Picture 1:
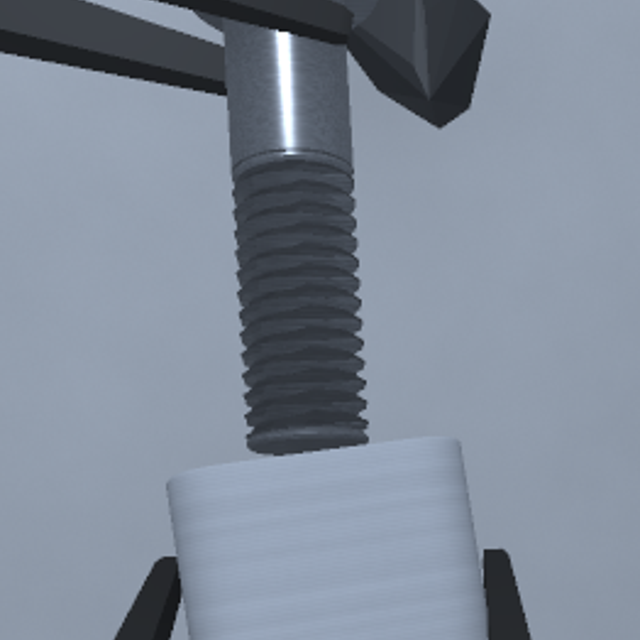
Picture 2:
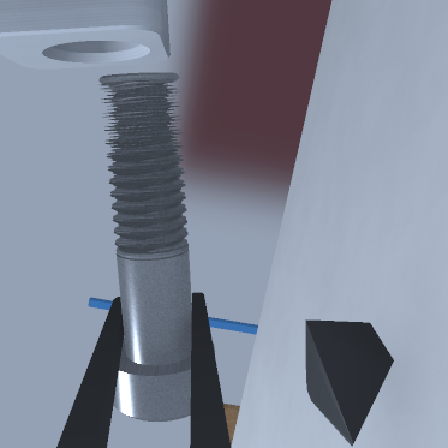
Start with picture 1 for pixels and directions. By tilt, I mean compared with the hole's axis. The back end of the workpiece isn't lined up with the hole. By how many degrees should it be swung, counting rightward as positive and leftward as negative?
-6°
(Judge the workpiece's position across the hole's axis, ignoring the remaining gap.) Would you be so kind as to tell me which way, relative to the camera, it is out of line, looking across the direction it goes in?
Away from the camera
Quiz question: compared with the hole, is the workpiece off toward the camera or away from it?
Away from it
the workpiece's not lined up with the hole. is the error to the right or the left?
to the left
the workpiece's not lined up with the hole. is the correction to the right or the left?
to the right
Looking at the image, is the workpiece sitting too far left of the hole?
Yes
